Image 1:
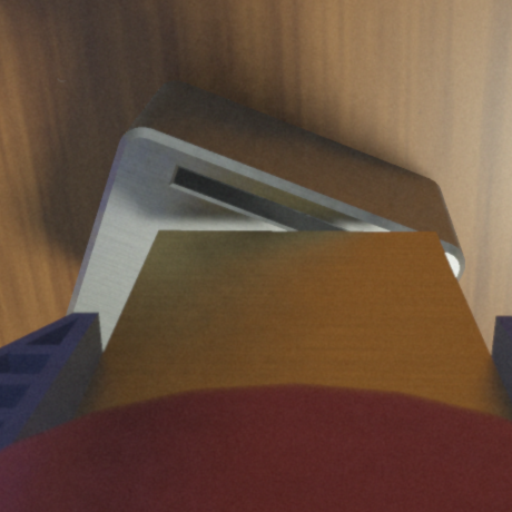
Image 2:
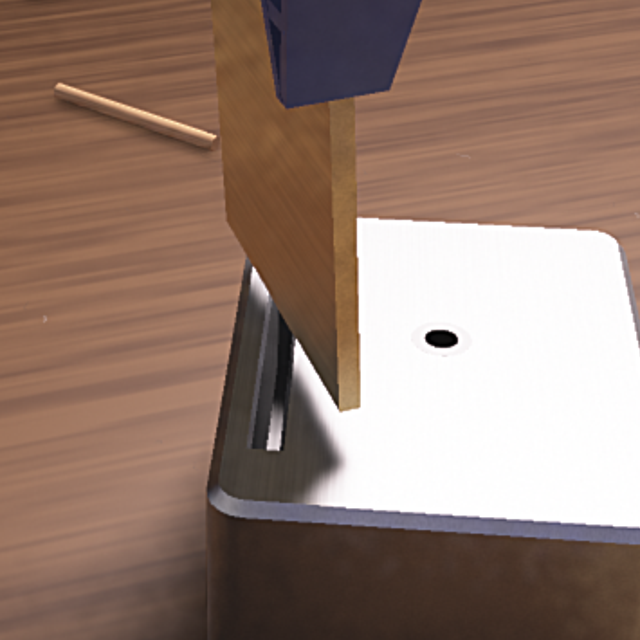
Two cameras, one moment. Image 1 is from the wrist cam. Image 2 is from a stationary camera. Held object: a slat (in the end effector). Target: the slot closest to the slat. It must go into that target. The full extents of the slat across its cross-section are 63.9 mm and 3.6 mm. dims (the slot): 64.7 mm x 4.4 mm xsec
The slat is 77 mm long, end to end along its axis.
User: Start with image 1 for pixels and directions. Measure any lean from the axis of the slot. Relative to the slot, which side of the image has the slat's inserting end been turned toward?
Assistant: Left
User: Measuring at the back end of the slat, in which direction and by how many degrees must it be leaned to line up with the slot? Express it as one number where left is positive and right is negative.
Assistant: +2°
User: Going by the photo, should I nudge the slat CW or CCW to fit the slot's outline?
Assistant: Nudge it 21° CW.
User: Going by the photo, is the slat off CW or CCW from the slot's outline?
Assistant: It's off 21° CCW.
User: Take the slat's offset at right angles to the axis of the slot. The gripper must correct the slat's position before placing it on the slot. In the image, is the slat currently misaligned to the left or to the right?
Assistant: To the left
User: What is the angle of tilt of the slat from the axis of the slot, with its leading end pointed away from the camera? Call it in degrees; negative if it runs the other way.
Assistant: 3
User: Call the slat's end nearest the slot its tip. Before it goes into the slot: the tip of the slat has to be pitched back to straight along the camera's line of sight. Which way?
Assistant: Toward the lens
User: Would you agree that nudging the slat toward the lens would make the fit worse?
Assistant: No
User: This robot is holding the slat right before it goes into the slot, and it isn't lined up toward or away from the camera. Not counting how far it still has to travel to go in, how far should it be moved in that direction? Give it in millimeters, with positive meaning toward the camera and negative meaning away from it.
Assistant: +1 mm
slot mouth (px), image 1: [303, 225]
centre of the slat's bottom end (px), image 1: [296, 237]
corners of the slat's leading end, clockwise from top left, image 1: [158, 229], [435, 231], [434, 245], [159, 244]
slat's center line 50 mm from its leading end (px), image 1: [296, 348]
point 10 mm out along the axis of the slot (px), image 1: [302, 243]
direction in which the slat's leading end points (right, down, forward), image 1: [0.02, -0.38, 0.93]
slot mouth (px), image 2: [280, 329]
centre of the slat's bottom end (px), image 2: [287, 306]
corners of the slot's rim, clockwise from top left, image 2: [280, 232], [304, 233], [279, 447], [251, 445]
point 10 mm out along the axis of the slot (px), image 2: [281, 280]
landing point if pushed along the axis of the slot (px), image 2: [286, 333]
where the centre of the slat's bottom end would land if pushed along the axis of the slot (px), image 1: [297, 227]
